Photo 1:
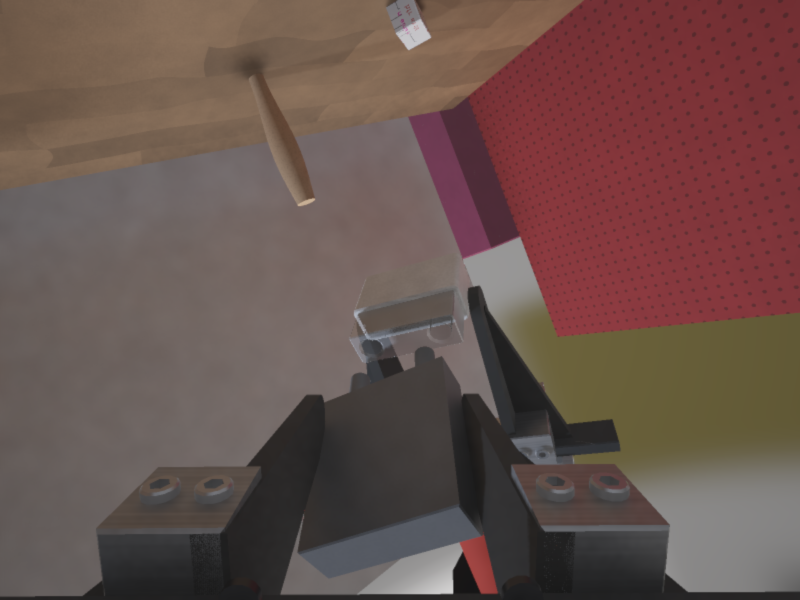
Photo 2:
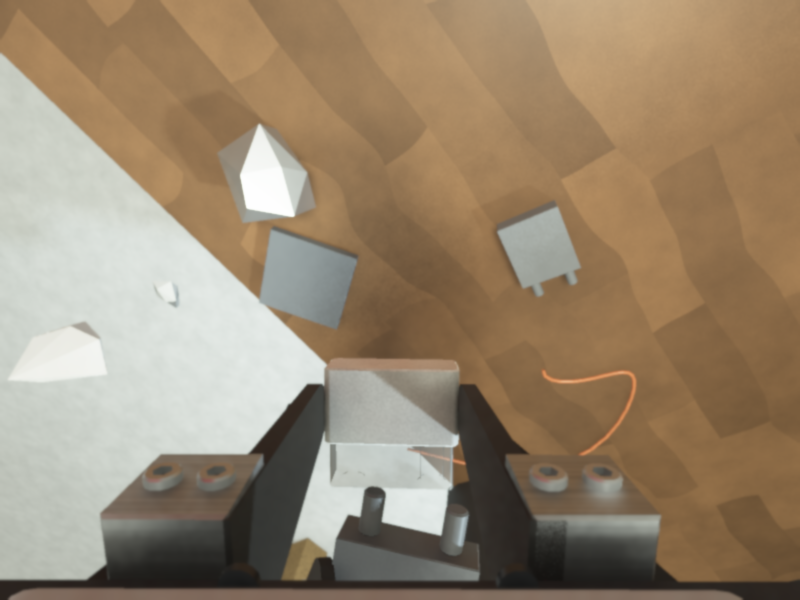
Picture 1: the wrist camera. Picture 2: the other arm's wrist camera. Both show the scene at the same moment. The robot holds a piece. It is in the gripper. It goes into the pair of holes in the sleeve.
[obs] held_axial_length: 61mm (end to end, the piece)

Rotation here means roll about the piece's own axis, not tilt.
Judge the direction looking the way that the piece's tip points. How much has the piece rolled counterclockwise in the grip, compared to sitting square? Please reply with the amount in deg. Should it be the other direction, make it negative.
27
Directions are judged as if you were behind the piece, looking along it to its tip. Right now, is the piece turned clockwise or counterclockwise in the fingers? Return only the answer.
Counterclockwise
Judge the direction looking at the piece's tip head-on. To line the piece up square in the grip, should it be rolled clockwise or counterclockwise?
Counterclockwise
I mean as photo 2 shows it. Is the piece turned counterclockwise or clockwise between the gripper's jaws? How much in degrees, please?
Clockwise, 27 degrees
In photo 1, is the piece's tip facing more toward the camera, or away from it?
Away
